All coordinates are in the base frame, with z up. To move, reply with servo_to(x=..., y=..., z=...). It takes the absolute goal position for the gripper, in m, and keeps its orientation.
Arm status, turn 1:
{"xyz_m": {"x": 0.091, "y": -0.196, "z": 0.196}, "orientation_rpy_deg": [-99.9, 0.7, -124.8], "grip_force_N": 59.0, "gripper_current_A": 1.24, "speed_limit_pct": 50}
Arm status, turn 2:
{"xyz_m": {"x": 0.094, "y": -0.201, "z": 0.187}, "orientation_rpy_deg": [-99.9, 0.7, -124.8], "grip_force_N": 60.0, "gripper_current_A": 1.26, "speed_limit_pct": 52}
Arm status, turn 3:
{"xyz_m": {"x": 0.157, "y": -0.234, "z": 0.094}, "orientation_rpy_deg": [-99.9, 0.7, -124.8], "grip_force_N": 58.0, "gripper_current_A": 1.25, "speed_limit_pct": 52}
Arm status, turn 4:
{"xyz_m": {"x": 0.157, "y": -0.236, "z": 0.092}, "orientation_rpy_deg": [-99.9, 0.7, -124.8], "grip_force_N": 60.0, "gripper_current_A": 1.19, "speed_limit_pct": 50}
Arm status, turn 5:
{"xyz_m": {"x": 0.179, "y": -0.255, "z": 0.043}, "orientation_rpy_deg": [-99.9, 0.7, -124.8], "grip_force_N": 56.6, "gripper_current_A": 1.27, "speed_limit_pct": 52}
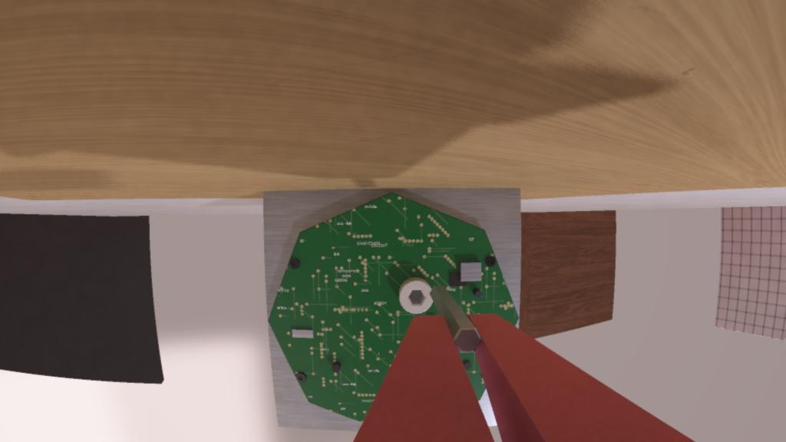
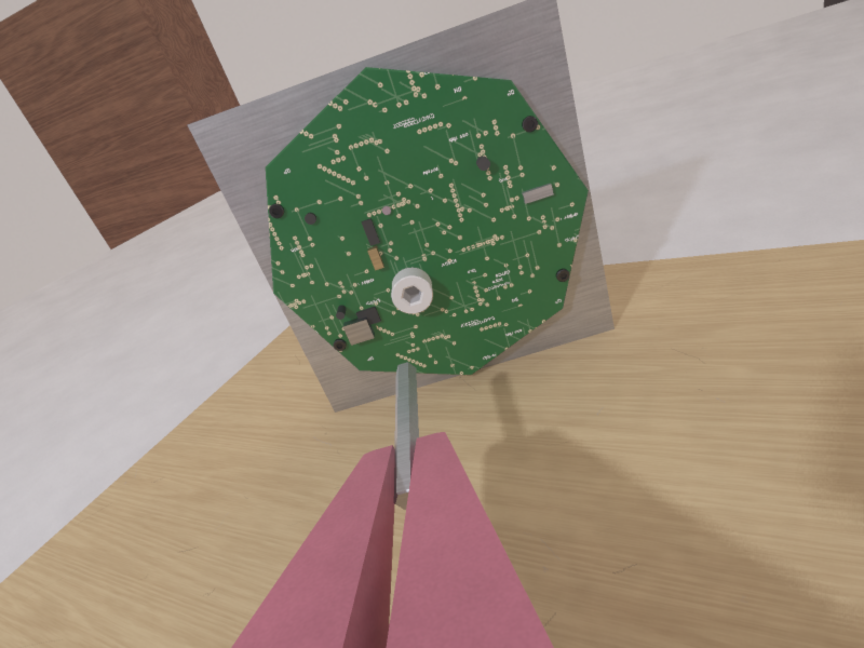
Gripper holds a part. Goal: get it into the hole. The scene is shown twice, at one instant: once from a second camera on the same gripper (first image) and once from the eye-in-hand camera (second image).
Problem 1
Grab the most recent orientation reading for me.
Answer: [-99.9, 0.7, -124.8]
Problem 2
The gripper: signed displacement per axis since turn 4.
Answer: {"x": 0.022, "y": -0.019, "z": -0.049}
